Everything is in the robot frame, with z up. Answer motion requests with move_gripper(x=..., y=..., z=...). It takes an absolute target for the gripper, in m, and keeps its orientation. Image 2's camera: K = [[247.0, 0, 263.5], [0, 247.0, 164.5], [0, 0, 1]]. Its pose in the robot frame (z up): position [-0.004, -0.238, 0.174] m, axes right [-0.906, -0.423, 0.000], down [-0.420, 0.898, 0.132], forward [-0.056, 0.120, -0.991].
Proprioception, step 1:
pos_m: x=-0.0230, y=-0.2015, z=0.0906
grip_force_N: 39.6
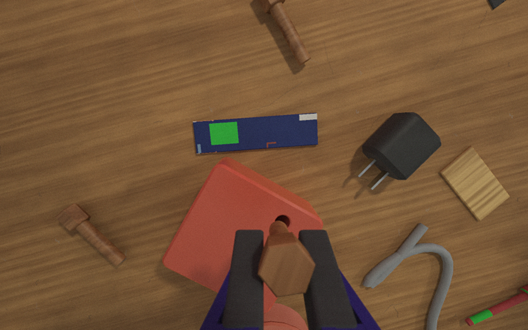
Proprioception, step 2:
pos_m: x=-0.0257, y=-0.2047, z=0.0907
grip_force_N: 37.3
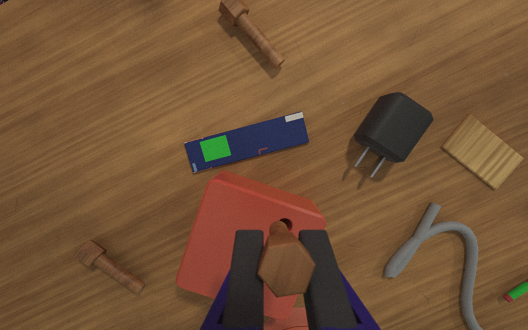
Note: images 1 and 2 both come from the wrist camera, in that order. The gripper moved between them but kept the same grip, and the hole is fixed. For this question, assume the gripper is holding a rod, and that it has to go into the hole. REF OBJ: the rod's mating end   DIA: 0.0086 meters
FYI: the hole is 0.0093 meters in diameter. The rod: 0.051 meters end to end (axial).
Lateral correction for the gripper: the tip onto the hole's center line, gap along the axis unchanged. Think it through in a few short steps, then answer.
Now at x=-0.0257, y=-0.2047, z=0.0907
Move by x=-0.0093, y=0.0068, z=0.0000
x: -0.0257 - 0.0093 = -0.0350
y: -0.2047 + 0.0068 = -0.1979
z: 0.0907 + 0.0000 = 0.0907
=> move_gripper(x=-0.0350, y=-0.1979, z=0.0907)
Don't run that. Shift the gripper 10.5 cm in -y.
move_gripper(x=-0.0257, y=-0.3097, z=0.0907)
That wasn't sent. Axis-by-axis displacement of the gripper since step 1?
x=-0.0027, y=-0.0032, z=0.0001
